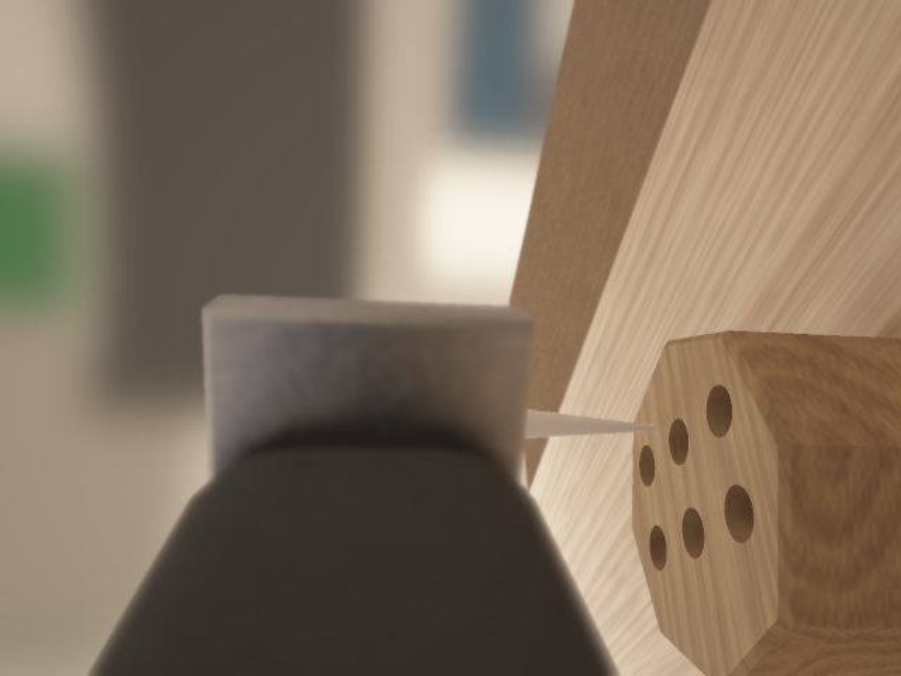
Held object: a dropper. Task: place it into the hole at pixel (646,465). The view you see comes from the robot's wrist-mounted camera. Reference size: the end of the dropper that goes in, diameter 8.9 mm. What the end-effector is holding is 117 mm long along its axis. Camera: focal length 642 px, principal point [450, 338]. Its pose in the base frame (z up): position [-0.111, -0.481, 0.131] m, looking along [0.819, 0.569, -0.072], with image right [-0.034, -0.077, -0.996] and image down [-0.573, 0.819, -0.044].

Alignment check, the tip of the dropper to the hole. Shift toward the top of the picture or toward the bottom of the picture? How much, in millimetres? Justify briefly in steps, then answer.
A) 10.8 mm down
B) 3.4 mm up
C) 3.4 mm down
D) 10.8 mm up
Leading end at [653, 428], hole at [646, 465]
Gap along the axis ≈ 1.8 mm
Pushed straight in, it lands at [660, 428]
Its miss has a component of 37.8 px toward the top of the picture
Scale that way ≈ 3.5 px/mm
Offset = 37.8 / 3.5 = 10.8 mm
So: A

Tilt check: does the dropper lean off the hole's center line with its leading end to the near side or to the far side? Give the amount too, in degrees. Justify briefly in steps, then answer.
Leading end at [653, 428]
30 mm back along its center line: [549, 424]
If it were straight, that would be at [549, 424]
The difference has a component of 0.0 px to the near side
At about 0.82 px/mm, that's 0.0 / 0.82 = 0.0 mm
Its back end leans asin(0.0 / 30) = 0° that way
So: 0 deg

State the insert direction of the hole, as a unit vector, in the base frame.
[0.00, 0.00, -1.00]

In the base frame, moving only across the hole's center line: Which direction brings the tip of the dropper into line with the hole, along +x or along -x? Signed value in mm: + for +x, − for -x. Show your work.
Move toward the bottom of the picture ≈ 10.8 mm, along [-0.69, 0.72, 0.00]
Move to the far side ≈ 10.3 mm, along [0.72, 0.69, 0.00]
x: 10.8 × -0.69 + 10.3 × 0.72 = 0.0 mm
So: 0.0

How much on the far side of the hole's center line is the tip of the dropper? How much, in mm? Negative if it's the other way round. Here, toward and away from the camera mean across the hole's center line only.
-10.3

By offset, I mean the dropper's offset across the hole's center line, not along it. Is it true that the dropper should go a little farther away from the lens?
Yes

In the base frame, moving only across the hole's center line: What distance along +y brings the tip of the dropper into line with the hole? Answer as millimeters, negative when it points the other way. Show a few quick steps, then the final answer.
Move toward the bottom of the picture ≈ 10.8 mm, along [-0.69, 0.72, 0.00]
Move to the far side ≈ 10.3 mm, along [0.72, 0.69, 0.00]
y: 10.8 × 0.72 + 10.3 × 0.69 = 14.9 mm
So: +14.9

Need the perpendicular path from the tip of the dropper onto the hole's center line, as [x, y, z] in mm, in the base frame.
[-0.1, 14.9, 0.0]

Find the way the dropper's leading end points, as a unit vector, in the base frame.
[0.00, 0.00, -1.00]
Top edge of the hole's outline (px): [646, 444]
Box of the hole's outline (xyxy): [639, 445, 655, 486]
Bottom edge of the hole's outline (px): [647, 486]
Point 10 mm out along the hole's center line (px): [613, 464]
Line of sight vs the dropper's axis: 68 deg
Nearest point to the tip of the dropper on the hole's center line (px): [640, 465]
